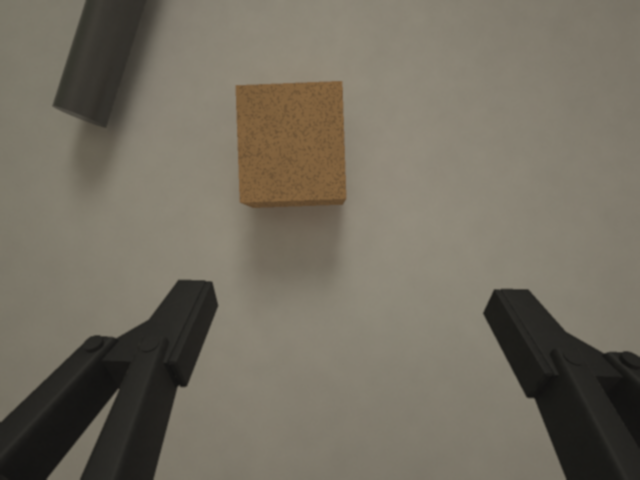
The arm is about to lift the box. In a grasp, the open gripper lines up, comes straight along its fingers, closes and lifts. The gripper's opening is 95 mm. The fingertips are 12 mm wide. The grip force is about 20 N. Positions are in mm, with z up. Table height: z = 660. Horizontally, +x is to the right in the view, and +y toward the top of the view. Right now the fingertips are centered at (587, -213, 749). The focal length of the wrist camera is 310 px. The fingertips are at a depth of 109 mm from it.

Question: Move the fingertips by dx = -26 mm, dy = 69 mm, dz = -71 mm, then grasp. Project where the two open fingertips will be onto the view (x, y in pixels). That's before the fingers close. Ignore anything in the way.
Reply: (213, 151) and (377, 155)

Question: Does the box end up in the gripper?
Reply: Yes.

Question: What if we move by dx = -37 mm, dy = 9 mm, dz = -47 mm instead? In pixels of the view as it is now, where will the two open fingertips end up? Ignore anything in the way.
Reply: (175, 258) and (363, 264)

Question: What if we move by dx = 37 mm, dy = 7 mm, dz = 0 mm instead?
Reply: (321, 273) and (595, 280)

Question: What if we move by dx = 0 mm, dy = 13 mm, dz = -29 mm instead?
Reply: (238, 251) and (453, 257)

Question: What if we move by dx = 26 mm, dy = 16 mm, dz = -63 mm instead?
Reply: (302, 244) and (474, 249)

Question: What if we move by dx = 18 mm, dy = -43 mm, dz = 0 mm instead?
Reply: (266, 414) and (538, 423)

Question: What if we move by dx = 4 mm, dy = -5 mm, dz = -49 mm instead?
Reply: (258, 286) and (445, 291)

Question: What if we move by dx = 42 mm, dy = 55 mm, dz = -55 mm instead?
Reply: (331, 171) and (513, 175)
